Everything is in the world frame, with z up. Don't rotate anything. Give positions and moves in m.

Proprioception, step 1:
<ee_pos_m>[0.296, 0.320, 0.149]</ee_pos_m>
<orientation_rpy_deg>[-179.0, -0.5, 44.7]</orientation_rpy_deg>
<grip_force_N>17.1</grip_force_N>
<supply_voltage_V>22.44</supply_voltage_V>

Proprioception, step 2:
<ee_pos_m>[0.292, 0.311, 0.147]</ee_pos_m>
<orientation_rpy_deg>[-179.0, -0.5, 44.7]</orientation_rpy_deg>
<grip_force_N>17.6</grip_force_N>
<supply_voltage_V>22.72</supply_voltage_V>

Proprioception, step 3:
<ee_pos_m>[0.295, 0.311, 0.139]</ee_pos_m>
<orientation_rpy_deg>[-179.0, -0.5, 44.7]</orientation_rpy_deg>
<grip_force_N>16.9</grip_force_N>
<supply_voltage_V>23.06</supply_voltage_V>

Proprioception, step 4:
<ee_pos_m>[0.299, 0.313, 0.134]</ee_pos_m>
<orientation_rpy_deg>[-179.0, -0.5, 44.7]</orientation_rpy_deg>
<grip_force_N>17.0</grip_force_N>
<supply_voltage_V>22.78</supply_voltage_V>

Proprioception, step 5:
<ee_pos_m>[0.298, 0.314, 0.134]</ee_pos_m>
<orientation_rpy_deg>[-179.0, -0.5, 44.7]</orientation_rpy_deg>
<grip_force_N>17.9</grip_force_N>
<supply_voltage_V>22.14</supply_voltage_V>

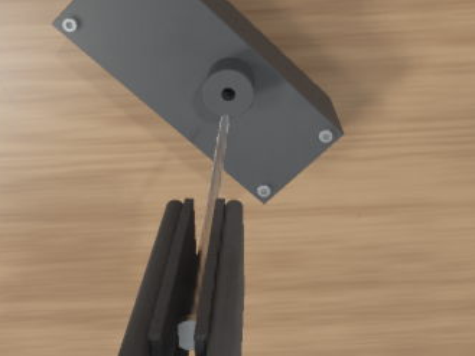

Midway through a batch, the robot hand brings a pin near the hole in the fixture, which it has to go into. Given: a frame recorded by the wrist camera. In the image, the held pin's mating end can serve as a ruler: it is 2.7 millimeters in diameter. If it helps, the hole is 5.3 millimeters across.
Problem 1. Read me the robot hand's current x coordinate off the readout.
0.298 m

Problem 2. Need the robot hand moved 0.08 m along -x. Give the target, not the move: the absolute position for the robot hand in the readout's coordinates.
[0.218, 0.314, 0.134]

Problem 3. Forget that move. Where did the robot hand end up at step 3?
[0.295, 0.311, 0.139]
